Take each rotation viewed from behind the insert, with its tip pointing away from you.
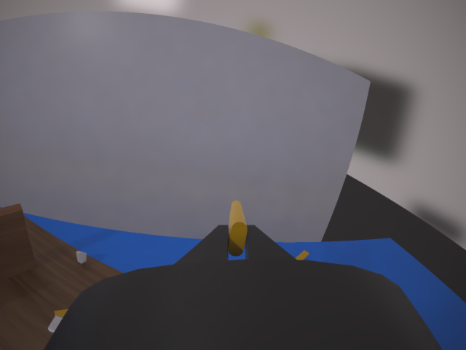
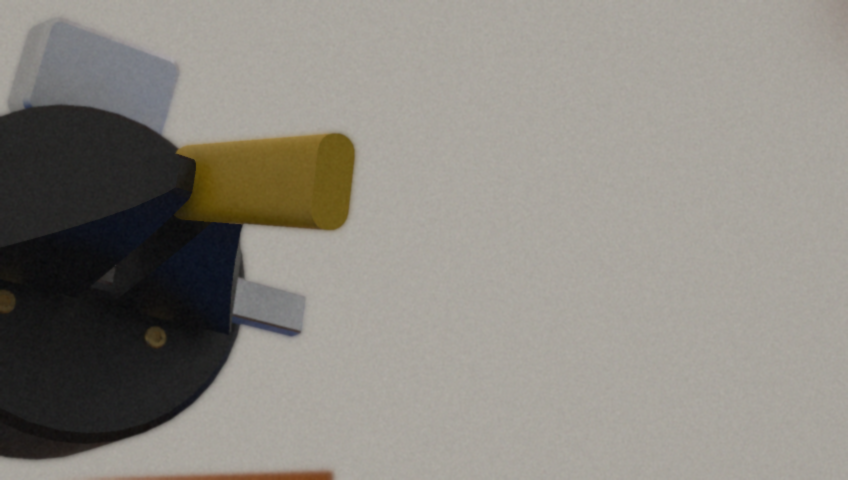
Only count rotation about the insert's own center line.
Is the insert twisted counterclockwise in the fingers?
no
